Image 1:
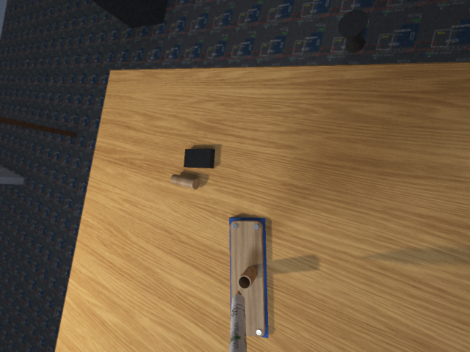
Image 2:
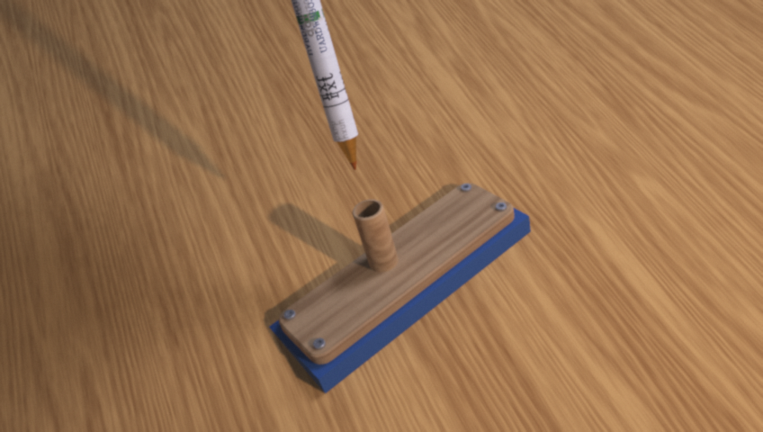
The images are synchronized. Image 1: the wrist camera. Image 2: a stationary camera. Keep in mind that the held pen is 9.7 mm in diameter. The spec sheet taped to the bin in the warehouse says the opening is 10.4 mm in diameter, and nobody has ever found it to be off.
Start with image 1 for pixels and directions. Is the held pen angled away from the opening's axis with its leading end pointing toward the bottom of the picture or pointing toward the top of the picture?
up
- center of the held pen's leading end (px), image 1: [238, 291]
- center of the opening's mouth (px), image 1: [244, 282]
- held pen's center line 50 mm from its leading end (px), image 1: [238, 334]
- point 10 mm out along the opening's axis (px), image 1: [241, 286]
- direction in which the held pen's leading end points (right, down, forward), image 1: [0.02, -0.04, 1.00]
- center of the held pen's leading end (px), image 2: [355, 169]
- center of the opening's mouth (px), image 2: [367, 208]
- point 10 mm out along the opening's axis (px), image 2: [361, 190]
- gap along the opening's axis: 20 mm
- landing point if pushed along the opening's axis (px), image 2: [367, 208]
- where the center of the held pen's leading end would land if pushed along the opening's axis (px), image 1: [244, 282]
